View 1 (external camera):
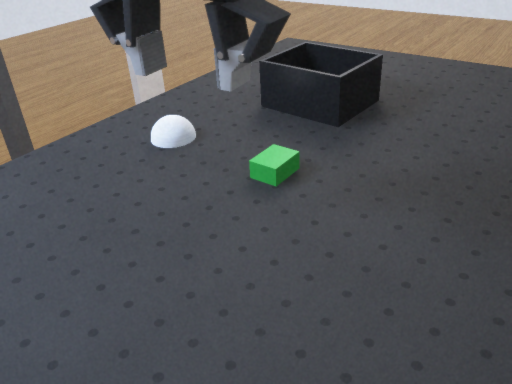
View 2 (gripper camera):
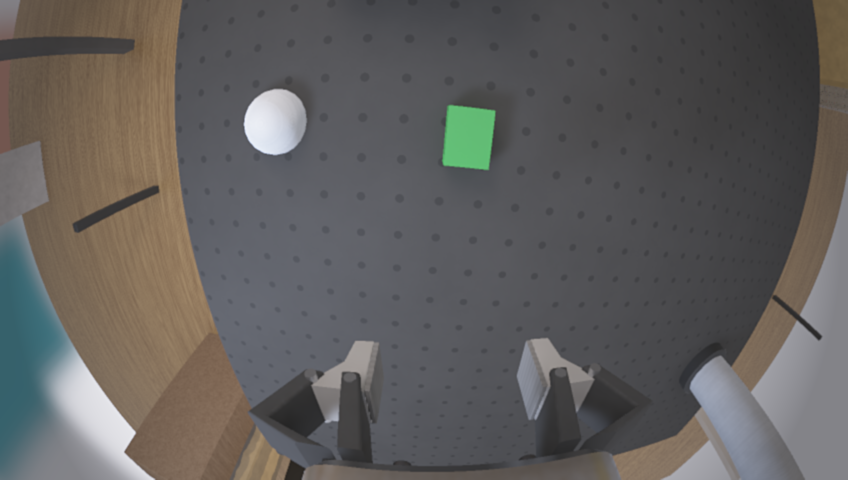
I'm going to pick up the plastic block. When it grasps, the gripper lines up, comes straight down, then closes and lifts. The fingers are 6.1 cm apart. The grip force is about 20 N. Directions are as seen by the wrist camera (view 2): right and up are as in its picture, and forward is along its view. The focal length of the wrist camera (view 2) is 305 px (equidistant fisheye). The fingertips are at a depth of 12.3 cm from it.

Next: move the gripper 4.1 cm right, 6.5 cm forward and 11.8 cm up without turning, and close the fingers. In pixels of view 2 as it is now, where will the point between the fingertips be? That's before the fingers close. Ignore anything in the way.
(505, 140)

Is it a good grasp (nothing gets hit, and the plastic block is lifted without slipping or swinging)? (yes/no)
no

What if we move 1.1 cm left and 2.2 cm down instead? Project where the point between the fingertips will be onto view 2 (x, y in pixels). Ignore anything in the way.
(427, 406)

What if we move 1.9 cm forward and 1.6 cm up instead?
(449, 315)

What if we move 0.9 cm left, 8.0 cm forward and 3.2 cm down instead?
(428, 359)

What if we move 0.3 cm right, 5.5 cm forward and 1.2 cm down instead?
(449, 346)
